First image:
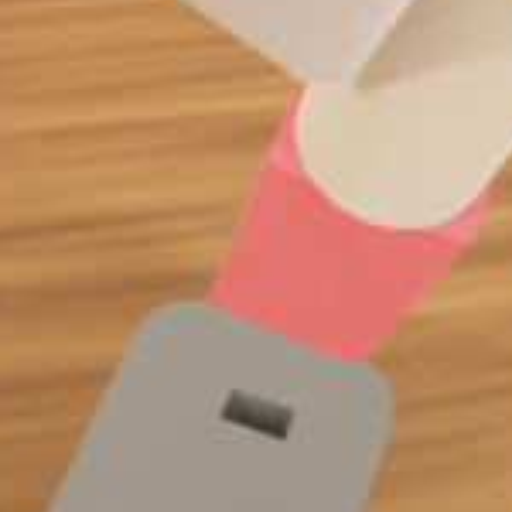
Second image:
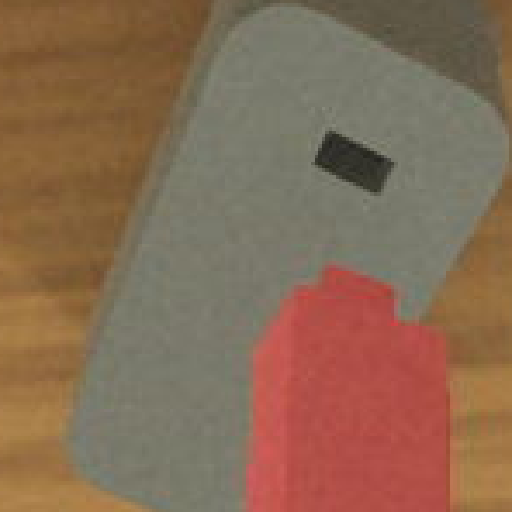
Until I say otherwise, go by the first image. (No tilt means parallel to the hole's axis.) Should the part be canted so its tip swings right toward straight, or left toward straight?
Right

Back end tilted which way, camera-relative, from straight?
Toward the camera.
